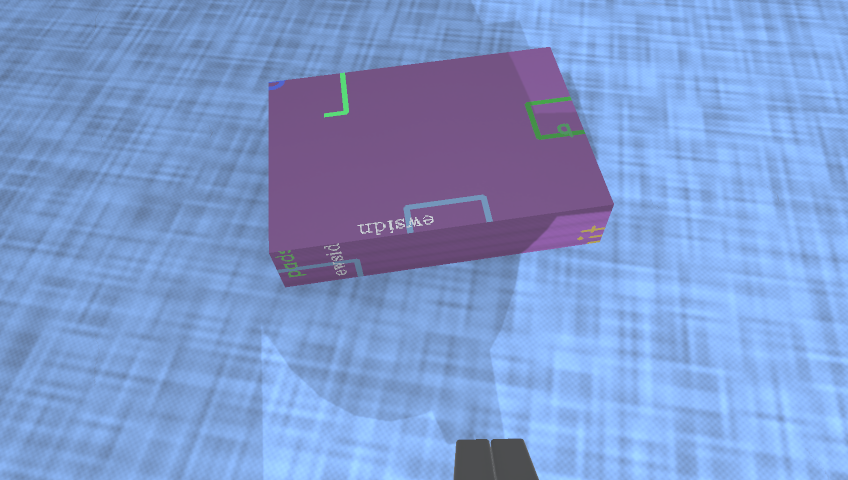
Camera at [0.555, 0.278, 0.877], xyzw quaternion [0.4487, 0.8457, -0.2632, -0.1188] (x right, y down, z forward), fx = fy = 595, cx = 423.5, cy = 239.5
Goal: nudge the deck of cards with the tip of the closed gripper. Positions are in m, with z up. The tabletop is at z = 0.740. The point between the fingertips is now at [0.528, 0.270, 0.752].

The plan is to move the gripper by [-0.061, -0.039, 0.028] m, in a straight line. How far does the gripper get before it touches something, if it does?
All the way

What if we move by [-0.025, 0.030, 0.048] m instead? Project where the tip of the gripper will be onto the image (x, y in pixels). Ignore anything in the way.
[806, 359]

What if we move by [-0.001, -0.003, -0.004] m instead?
[479, 465]
